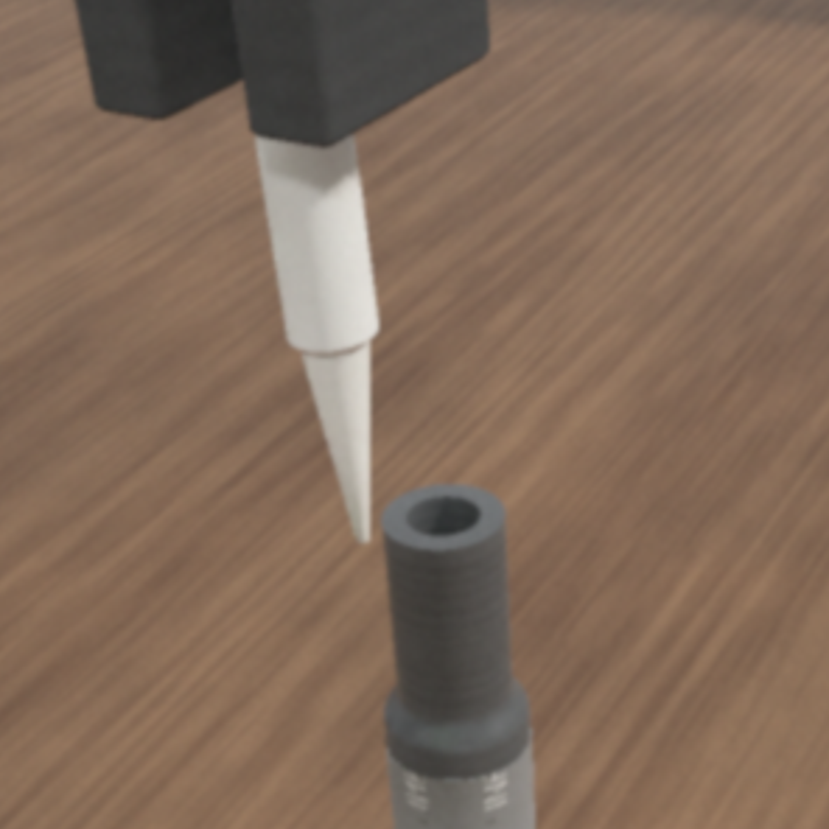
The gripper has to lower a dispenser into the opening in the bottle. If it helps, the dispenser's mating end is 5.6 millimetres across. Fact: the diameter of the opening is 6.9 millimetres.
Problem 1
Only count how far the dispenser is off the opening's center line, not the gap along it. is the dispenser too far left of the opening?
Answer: yes
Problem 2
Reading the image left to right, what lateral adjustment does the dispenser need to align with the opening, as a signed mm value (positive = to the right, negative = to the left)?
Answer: +7.2 mm
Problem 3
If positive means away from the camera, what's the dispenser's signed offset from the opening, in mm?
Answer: -7.9 mm
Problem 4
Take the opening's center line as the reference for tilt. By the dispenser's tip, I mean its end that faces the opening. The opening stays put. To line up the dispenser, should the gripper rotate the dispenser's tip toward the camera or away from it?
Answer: Rotate the tip 2° away from the camera.
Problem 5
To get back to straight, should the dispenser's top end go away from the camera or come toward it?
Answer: Toward
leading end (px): (363, 539)
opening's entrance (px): (443, 515)
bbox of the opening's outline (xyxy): [405, 496, 480, 536]
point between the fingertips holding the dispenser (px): (293, 83)
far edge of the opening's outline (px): (440, 496)
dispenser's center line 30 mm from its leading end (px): (314, 203)
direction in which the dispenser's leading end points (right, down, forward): [0.14, 0.81, 0.57]
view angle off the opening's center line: 58 degrees
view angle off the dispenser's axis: 60 degrees
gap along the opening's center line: 3.2 mm
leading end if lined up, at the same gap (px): (441, 485)
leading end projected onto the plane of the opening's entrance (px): (366, 570)
